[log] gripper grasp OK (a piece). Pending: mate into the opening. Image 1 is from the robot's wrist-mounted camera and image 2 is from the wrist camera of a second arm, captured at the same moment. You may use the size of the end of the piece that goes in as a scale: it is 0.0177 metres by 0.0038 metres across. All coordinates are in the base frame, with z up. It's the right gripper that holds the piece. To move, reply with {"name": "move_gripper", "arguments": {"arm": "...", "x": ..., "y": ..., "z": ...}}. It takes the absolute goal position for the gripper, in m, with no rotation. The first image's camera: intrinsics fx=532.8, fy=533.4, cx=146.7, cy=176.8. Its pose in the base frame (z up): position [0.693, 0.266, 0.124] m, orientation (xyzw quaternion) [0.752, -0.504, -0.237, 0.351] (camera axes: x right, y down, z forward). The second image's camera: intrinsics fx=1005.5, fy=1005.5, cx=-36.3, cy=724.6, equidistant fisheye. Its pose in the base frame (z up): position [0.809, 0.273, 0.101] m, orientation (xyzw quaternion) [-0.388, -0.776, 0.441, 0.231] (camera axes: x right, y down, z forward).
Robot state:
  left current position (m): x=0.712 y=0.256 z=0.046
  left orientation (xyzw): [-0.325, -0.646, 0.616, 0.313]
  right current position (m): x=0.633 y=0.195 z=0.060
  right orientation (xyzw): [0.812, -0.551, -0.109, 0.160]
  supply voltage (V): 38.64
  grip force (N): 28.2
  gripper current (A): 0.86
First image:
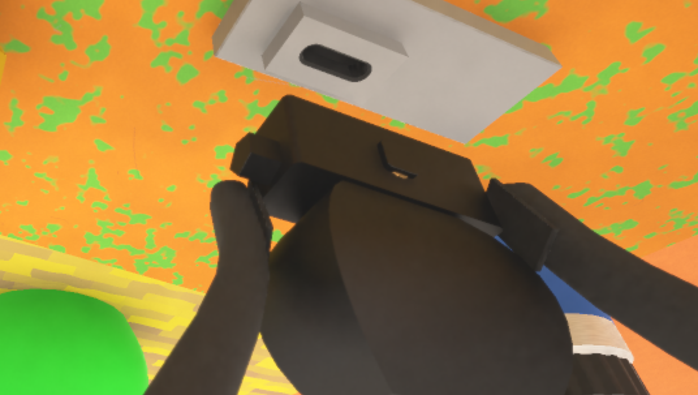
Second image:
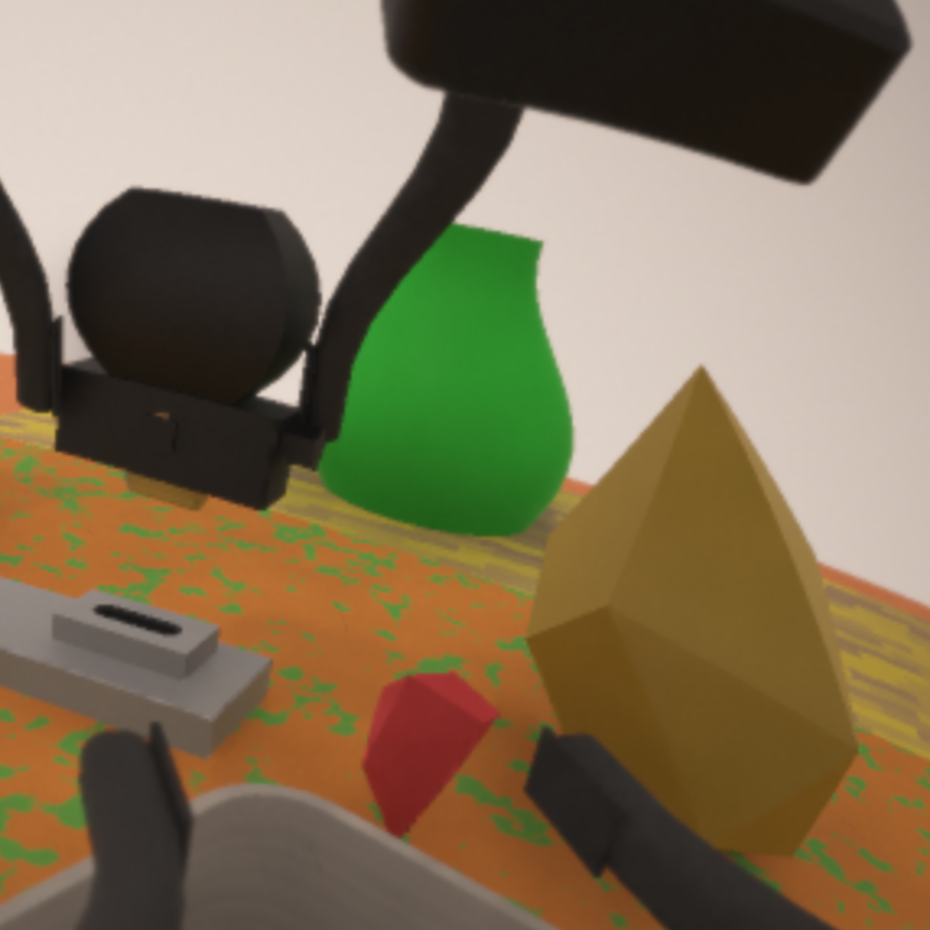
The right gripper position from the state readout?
x=0.633 y=0.195 z=0.060
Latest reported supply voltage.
38.64 V
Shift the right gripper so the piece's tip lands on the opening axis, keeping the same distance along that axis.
{"name": "move_gripper", "arguments": {"arm": "right", "x": 0.631, "y": 0.191, "z": 0.060}}
